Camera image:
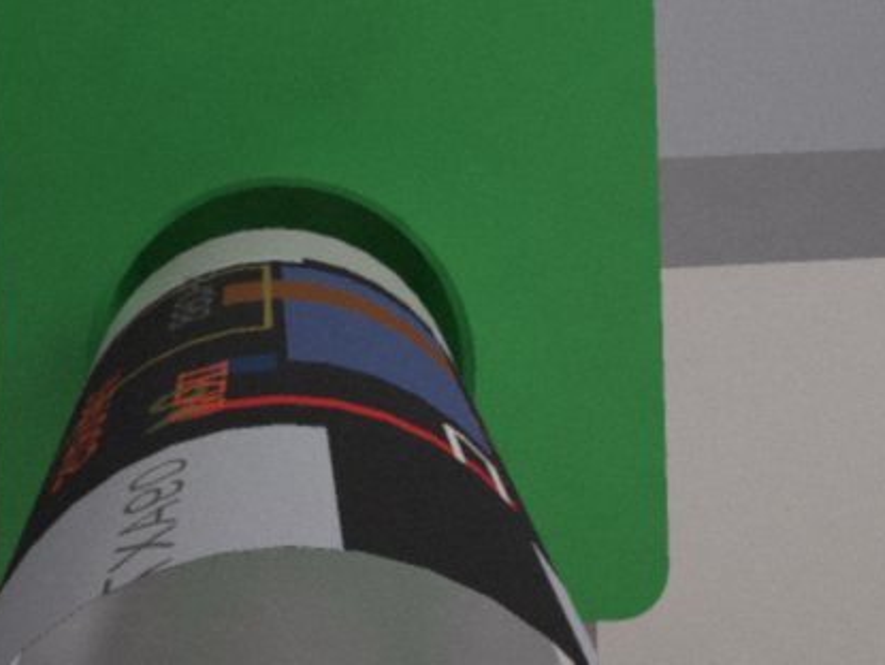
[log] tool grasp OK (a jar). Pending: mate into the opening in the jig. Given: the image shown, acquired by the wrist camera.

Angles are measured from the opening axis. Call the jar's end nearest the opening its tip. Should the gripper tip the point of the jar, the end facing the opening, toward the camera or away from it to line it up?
Toward the camera
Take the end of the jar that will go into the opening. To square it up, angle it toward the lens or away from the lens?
Toward the lens
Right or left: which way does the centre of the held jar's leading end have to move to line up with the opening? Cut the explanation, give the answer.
right
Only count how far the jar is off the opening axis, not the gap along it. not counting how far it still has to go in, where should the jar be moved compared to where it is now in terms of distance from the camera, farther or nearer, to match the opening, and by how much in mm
nearer, 5.1 mm
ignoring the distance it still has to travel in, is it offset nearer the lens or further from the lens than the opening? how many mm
further from the lens, 5.1 mm
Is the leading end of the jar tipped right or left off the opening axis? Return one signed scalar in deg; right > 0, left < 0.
-1
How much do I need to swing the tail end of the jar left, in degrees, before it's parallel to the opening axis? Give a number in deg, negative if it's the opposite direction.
1
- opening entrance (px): x=280, y=373
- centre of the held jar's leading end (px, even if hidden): x=273, y=414
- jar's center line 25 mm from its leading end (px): x=274, y=480
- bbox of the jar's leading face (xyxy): [100, 239, 444, 592]
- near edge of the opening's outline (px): x=284, y=188
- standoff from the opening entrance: 4.8 mm
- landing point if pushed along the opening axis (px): x=273, y=402
